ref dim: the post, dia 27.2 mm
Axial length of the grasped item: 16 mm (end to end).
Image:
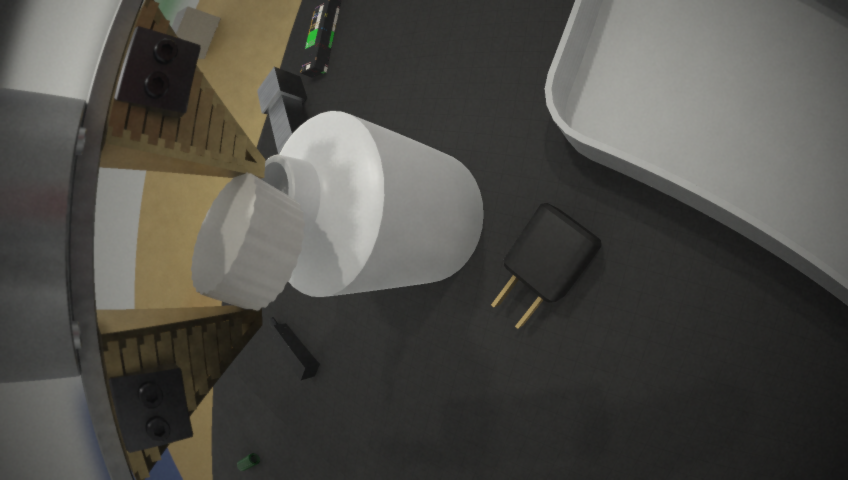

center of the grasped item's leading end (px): (266, 252)
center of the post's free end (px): (269, 197)
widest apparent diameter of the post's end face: 83 px
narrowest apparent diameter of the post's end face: 40 px
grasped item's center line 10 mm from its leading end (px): (236, 239)
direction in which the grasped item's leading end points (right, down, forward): [0.52, 0.36, 0.77]
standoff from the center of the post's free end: 5.9 mm
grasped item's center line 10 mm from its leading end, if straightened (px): (234, 252)
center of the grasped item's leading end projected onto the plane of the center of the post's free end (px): (283, 252)

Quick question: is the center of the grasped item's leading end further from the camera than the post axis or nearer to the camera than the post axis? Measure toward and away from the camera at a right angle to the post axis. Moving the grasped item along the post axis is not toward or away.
nearer

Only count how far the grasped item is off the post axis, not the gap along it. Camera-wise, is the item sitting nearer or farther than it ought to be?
nearer

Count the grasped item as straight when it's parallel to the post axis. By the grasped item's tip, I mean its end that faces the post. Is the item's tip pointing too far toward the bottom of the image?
Yes
